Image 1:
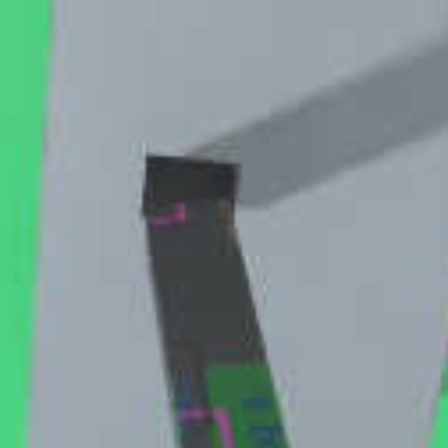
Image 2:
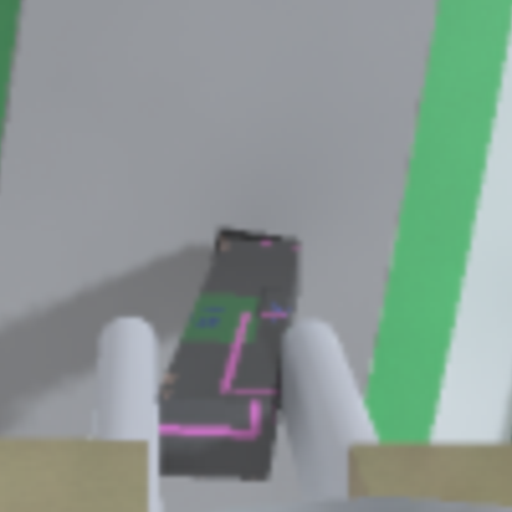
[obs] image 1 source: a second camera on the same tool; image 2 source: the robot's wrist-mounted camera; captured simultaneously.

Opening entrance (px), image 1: (190, 190)
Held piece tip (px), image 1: (187, 229)
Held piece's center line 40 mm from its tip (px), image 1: (226, 429)
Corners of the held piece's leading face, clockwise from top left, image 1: (143, 206), (229, 200), (230, 252), (146, 258)
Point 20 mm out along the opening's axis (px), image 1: (186, 273)
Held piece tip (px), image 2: (260, 267)
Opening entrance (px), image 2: (255, 264)
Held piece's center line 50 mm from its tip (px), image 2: (233, 364)
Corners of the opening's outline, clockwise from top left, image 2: (218, 226), (302, 240), (291, 301), (207, 288)
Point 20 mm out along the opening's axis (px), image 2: (265, 300)
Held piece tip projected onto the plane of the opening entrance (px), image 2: (257, 254)
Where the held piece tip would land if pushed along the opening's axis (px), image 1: (189, 200)

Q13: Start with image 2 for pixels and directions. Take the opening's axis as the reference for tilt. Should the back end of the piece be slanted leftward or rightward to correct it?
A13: It should be slanted rightward.

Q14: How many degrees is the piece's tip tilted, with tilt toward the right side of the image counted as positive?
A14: 7°

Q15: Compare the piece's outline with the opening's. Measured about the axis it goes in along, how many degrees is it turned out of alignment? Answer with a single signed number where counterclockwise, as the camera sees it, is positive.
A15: +8 degrees

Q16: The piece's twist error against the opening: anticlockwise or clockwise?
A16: The twist error is anticlockwise.

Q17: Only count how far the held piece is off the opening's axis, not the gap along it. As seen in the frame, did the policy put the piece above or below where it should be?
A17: Above

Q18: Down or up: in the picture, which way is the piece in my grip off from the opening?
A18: up

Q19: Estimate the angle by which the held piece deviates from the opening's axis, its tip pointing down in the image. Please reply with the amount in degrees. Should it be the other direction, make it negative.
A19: +1

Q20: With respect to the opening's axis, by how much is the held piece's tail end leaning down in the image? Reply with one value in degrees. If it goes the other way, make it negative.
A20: -1
